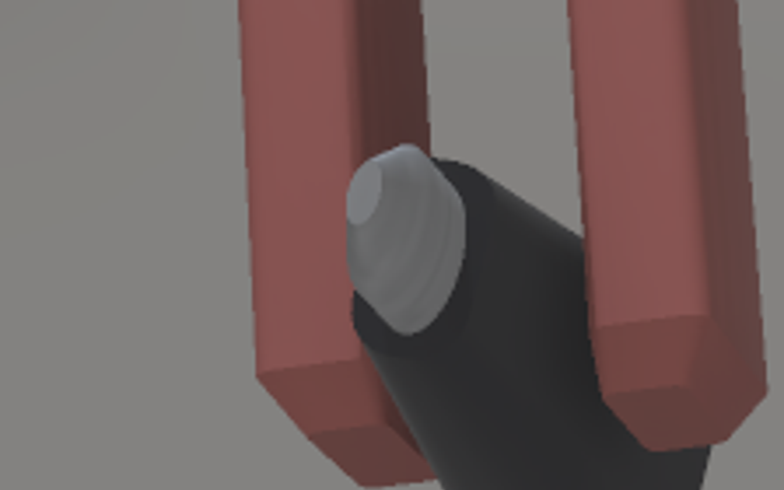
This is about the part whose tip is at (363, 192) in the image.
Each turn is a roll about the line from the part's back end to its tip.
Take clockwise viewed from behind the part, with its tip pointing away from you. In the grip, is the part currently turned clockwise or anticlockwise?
Anticlockwise
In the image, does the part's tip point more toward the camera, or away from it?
Toward
